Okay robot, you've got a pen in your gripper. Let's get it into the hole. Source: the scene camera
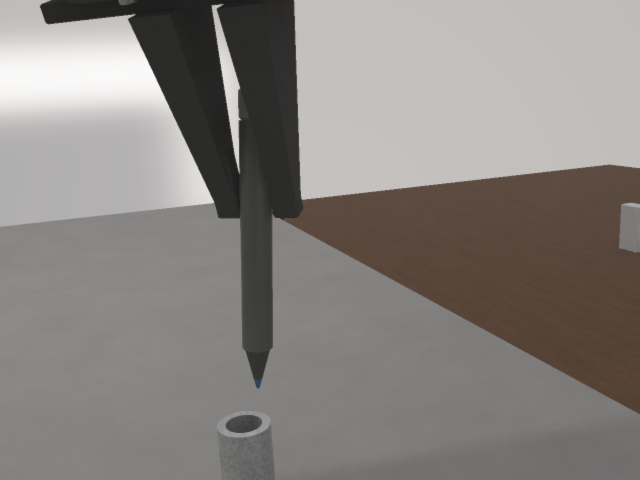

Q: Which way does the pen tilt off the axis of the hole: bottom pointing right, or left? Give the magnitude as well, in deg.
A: left, 3 degrees
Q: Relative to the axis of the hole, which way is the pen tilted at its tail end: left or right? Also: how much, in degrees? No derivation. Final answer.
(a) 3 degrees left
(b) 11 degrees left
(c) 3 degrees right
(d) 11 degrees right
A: c
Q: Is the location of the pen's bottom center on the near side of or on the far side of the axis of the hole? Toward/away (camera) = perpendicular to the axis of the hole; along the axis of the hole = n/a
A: near side
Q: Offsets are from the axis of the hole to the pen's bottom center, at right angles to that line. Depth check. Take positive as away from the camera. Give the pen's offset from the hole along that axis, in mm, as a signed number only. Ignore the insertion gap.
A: -2.9
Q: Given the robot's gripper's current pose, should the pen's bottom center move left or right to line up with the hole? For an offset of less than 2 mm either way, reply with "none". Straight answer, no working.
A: left
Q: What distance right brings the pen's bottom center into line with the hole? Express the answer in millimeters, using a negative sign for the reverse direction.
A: -6.1
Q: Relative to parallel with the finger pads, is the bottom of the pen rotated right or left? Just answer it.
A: left
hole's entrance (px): (243,423)
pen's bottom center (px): (258,388)
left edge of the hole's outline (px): (225,425)
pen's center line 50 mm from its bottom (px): (256,252)
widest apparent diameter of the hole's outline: 37 px
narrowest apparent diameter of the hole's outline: 18 px
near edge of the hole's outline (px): (244,432)
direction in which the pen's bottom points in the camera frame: [-0.01, 0.97, 0.23]
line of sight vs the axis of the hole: 62 degrees
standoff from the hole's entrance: 14.8 mm
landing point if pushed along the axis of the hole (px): (261,425)
